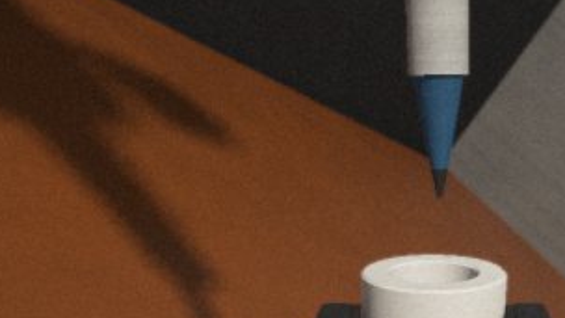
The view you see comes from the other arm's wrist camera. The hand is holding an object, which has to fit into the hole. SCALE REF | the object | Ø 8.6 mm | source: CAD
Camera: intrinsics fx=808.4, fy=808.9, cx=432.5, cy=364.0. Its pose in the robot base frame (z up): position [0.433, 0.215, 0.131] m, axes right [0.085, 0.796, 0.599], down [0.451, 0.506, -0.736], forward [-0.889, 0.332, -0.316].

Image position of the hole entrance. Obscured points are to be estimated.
(433,271)
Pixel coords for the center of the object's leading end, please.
(439,198)
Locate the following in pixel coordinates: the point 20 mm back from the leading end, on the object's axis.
(437,56)
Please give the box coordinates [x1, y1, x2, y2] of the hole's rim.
[389, 260, 478, 283]
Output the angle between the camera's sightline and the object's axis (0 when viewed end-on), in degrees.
82.0 degrees
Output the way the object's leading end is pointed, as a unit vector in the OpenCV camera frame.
[0.02, 0.94, 0.34]
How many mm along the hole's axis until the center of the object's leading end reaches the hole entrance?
12 mm
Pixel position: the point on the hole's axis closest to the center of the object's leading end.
(434,195)
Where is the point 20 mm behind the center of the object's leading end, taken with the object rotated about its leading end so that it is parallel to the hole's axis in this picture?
(441,56)
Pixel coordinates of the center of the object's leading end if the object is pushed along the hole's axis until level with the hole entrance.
(439,275)
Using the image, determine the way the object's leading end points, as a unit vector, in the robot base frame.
[0.13, 0.60, -0.79]
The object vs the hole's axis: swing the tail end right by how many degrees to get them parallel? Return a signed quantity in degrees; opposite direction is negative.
1.4
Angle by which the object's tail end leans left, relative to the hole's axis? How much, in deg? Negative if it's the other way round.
1.4
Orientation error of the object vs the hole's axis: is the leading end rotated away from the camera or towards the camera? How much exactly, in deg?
Towards, 1.4 degrees
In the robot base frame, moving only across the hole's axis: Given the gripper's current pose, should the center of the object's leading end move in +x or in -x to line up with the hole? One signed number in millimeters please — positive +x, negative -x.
-3
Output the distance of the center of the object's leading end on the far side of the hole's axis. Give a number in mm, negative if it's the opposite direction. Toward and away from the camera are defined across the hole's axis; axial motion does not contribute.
-3
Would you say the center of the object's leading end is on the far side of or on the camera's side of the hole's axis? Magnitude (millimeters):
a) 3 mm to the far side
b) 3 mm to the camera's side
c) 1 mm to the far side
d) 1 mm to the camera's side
b
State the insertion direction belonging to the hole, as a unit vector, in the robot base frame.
[0.10, 0.58, -0.80]
